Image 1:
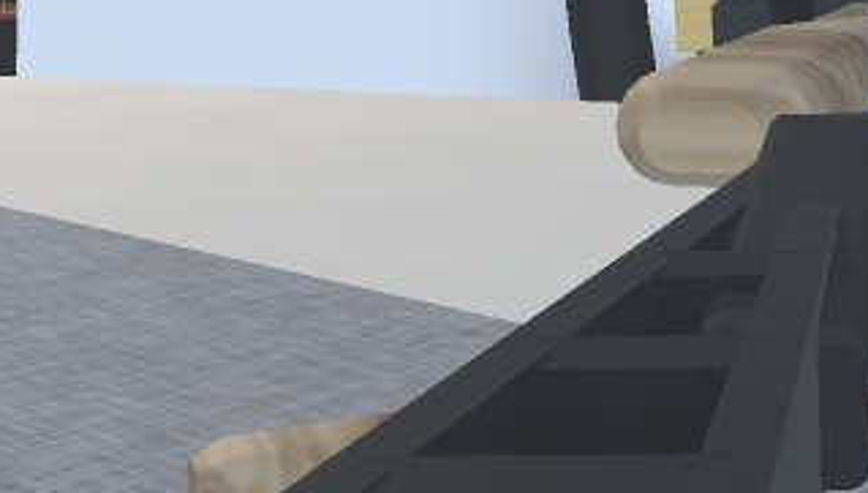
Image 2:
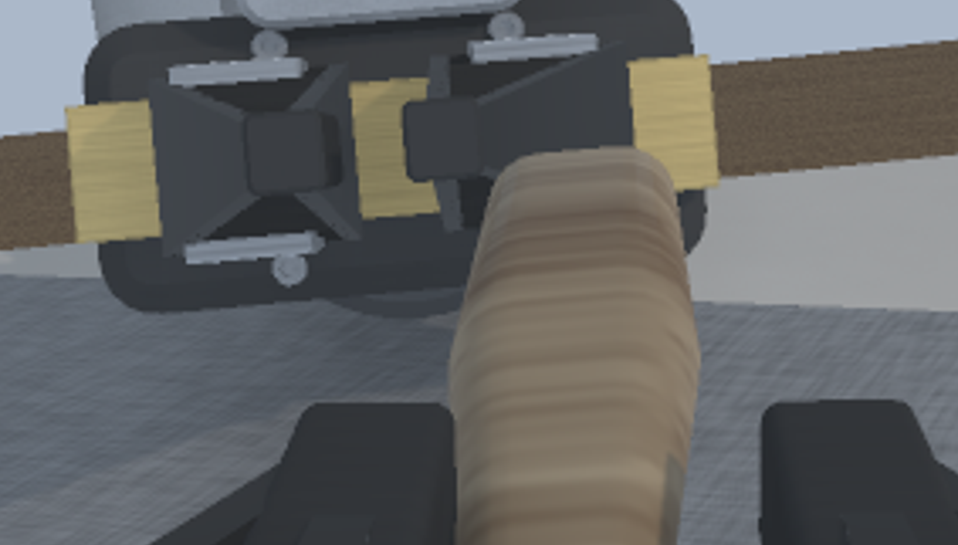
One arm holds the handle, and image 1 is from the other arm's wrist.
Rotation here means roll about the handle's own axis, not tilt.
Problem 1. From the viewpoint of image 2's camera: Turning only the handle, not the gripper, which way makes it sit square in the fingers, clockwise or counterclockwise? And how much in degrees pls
5 deg clockwise

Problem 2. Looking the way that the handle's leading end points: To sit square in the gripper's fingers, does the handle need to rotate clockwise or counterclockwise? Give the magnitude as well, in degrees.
5 deg clockwise
